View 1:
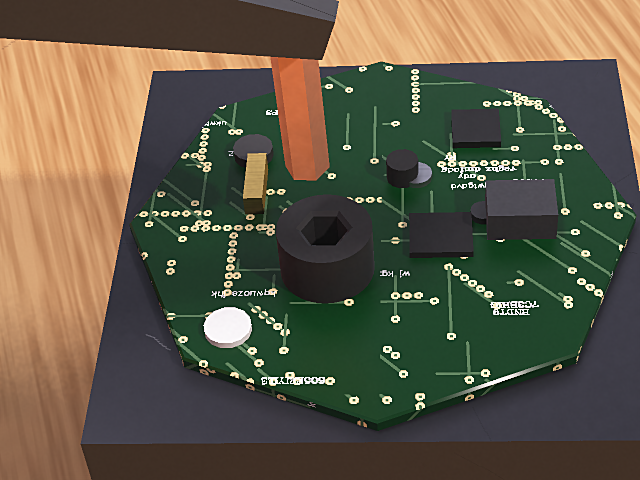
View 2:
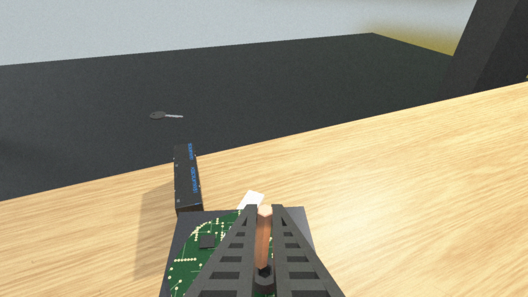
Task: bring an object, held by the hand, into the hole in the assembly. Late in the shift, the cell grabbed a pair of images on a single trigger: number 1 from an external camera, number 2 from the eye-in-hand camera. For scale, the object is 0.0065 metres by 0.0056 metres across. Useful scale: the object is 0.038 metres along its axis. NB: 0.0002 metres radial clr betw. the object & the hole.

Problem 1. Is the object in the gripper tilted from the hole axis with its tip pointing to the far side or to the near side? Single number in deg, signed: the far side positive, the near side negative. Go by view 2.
1

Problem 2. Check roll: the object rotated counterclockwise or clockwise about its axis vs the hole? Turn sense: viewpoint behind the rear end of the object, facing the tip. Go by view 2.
Clockwise

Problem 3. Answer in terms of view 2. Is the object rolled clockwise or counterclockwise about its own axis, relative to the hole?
Clockwise

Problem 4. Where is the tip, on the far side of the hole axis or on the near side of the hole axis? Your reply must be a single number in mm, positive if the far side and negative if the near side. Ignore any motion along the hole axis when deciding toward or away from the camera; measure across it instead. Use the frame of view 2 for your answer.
-2

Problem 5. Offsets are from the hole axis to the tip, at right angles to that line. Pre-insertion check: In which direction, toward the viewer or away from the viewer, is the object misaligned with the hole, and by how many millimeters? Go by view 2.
Toward the viewer, 2 mm

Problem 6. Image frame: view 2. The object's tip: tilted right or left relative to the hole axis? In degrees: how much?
2° left

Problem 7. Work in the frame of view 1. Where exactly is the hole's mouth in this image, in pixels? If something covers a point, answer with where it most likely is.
(324, 227)

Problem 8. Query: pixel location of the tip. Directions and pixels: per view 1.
(307, 168)

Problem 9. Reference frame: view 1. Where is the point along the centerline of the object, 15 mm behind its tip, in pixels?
(298, 90)

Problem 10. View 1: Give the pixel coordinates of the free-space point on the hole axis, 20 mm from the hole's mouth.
(315, 126)

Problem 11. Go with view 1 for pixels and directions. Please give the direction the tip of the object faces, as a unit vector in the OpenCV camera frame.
[0.08, 0.67, 0.73]

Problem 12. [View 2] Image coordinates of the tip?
(260, 263)

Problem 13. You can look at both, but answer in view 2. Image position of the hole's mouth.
(264, 270)

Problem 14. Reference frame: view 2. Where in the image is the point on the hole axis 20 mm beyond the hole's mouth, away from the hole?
(265, 246)

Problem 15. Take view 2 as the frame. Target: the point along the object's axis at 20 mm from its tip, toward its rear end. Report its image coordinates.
(262, 237)

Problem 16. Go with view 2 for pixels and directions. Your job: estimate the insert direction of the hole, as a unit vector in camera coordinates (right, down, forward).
[-0.02, 0.82, 0.58]

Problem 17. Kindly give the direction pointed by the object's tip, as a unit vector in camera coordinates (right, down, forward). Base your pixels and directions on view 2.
[-0.05, 0.81, 0.59]

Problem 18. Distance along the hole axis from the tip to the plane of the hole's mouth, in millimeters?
10 mm

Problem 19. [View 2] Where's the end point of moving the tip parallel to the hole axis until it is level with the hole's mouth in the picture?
(260, 274)

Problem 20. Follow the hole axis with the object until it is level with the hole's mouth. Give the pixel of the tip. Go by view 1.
(312, 217)
